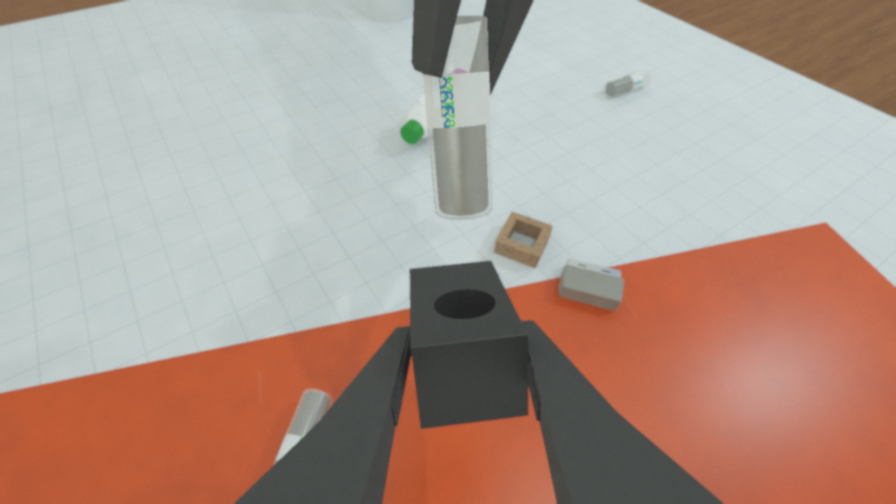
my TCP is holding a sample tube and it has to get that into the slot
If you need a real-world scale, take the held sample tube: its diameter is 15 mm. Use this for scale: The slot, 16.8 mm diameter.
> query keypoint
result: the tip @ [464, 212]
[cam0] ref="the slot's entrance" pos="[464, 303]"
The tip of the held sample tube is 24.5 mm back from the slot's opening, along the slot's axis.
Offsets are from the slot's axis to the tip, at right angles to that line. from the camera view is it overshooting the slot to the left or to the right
to the right
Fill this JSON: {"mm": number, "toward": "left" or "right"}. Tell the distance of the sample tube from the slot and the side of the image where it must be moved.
{"mm": 1.4, "toward": "left"}
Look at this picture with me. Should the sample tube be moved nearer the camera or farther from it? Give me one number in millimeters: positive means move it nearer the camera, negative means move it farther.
+3.5 mm
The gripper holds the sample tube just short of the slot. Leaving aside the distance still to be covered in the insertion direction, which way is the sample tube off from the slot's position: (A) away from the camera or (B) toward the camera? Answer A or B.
A
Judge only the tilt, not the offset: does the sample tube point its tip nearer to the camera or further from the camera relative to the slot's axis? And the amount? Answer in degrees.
0°
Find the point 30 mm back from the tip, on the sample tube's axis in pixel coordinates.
[456, 87]
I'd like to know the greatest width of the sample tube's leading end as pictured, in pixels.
52 px
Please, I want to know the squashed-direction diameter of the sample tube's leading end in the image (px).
15 px
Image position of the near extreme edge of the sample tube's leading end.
[464, 220]
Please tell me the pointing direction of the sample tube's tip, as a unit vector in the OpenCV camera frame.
[0.07, 0.93, 0.37]
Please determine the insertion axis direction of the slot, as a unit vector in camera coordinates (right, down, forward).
[0.07, 0.93, 0.37]
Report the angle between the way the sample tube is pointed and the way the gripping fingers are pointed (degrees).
20°
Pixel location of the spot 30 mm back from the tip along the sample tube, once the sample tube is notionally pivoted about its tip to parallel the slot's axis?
[456, 87]
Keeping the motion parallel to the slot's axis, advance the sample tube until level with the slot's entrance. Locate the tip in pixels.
[469, 296]
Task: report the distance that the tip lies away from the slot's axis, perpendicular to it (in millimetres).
3.8 mm
